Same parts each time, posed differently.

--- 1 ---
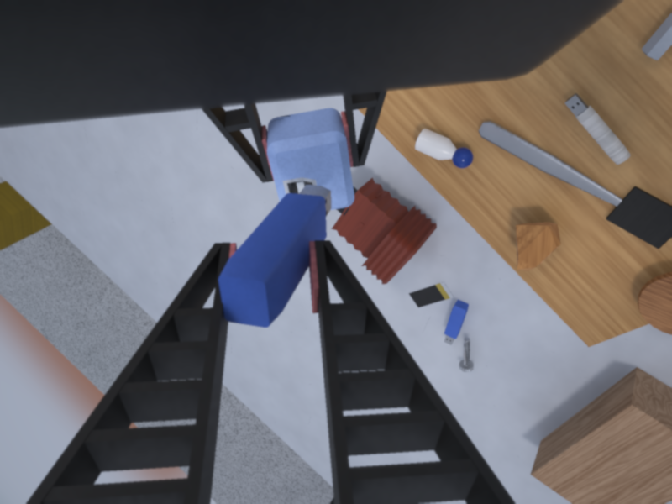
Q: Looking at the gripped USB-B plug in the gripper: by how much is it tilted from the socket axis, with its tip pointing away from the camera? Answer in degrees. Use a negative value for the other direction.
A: +10.9

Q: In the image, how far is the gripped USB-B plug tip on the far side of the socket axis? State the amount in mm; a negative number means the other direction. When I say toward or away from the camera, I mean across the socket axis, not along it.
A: -4.5

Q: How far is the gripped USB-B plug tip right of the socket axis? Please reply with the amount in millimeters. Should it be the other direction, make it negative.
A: +5.0

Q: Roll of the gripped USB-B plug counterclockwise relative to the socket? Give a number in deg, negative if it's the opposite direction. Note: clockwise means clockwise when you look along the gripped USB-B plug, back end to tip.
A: -6.1
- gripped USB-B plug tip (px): (319, 198)
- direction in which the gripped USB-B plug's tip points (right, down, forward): [0.26, -0.49, 0.83]

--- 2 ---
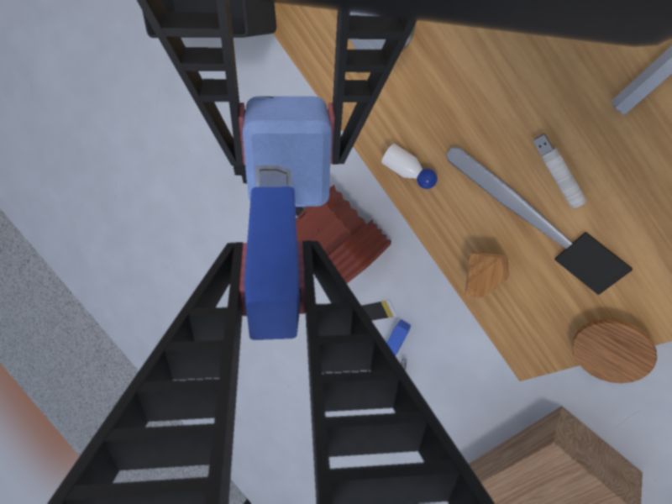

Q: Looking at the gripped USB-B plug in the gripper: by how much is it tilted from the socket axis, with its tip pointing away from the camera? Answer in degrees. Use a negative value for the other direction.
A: 0.0

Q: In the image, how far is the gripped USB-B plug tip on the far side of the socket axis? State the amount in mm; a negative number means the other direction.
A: 0.0

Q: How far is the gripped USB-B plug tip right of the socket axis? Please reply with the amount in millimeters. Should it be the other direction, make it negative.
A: 0.0

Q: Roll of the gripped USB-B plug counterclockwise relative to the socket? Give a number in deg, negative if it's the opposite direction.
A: 0.0
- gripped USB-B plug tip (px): (274, 182)
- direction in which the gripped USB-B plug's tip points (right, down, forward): [-0.09, -0.64, 0.76]

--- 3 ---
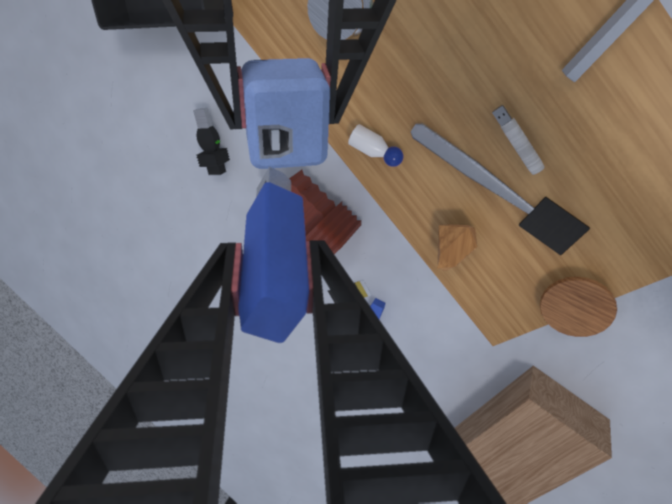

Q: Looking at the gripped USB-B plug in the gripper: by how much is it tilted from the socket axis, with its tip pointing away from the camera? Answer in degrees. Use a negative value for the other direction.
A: +1.1

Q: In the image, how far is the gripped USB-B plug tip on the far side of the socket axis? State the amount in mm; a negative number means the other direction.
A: +6.3

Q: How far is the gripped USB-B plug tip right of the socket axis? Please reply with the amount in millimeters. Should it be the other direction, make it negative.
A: -3.0

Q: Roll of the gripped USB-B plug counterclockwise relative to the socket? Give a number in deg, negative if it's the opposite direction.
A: -28.9
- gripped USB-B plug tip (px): (274, 182)
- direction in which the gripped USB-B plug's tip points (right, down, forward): [-0.09, -0.64, 0.76]

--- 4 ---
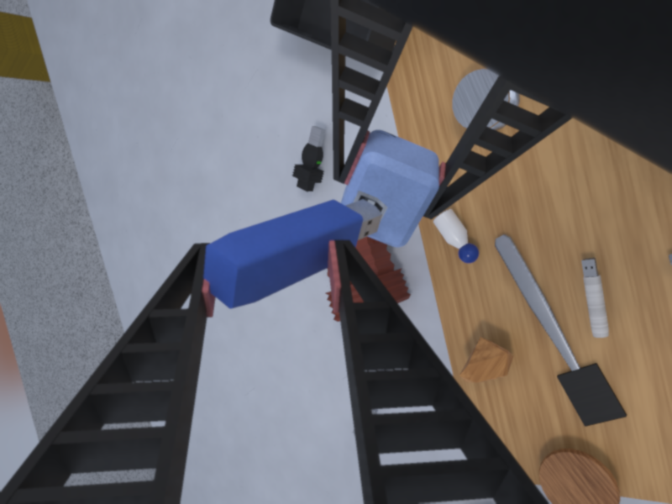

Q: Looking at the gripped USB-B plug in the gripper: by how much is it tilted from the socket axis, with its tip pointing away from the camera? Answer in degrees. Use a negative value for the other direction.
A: +8.2

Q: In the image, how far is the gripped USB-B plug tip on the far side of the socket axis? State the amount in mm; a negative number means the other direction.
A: -3.0

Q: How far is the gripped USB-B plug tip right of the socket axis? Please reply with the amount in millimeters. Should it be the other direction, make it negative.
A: +1.1

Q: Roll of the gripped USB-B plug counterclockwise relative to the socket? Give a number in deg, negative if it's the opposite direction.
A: +10.5
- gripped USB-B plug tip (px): (370, 217)
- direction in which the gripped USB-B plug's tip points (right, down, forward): [0.64, -0.29, 0.71]

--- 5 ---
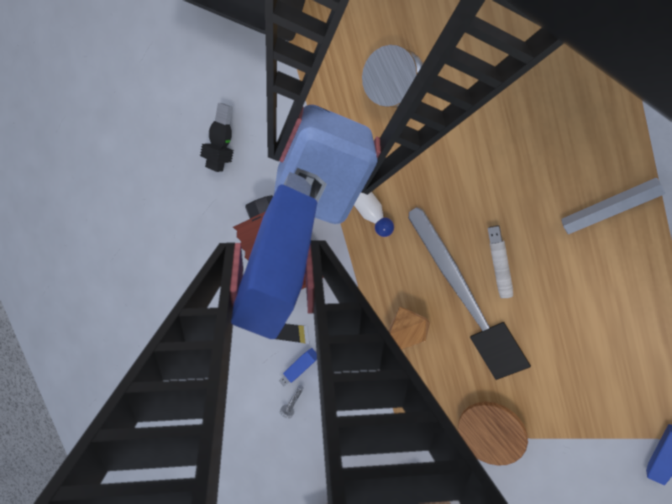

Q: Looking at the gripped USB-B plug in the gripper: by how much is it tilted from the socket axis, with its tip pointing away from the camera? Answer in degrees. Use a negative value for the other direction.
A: +1.7

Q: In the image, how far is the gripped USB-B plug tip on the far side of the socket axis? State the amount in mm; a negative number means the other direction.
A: -1.5

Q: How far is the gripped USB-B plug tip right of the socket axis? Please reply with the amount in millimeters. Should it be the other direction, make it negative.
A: -3.0

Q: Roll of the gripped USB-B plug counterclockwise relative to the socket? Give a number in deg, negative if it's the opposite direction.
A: -2.3
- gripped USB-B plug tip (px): (296, 187)
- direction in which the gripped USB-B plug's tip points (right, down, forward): [0.07, -0.59, 0.80]

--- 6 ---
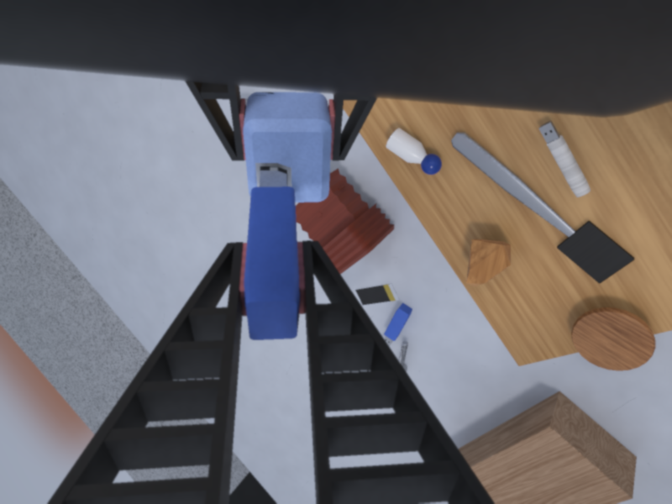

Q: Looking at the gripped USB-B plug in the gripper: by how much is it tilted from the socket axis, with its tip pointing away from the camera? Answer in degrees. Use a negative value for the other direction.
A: +2.8

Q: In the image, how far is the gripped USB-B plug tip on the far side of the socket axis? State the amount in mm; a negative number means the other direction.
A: 0.0

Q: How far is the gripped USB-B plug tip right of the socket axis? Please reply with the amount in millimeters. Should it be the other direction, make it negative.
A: 0.0

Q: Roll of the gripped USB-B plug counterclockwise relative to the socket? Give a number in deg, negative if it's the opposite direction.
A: 0.0
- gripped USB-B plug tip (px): (274, 182)
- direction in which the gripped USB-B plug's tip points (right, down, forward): [-0.09, -0.64, 0.76]

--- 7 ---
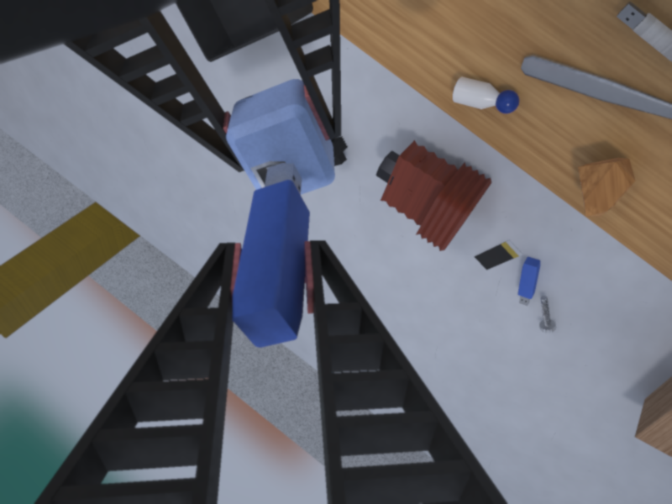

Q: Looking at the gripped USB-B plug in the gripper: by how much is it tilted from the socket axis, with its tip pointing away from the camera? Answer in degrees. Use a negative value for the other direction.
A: -3.2

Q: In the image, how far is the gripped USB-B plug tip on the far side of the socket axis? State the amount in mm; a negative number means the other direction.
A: -3.3

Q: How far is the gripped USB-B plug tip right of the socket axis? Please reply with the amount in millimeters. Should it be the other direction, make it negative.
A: +3.2

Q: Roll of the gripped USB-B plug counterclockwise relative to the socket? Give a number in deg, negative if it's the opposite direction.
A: +0.7
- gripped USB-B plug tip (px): (286, 174)
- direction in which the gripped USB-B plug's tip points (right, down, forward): [0.01, -0.71, 0.70]

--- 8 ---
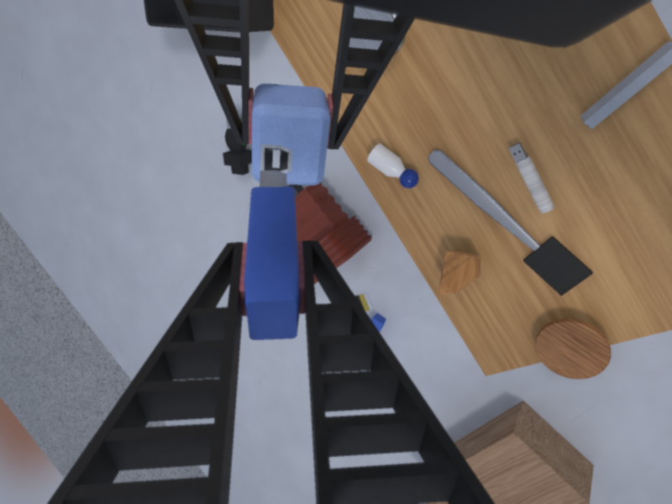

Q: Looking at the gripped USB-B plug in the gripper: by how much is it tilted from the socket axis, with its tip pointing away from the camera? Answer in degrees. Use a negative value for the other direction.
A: 0.0

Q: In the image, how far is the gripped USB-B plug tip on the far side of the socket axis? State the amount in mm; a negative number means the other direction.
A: -3.8

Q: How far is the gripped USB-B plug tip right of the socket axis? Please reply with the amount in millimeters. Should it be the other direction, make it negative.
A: -0.6

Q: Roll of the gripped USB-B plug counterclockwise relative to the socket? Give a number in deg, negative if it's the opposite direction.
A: +4.1
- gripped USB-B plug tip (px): (274, 182)
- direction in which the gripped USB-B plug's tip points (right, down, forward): [-0.09, -0.64, 0.76]
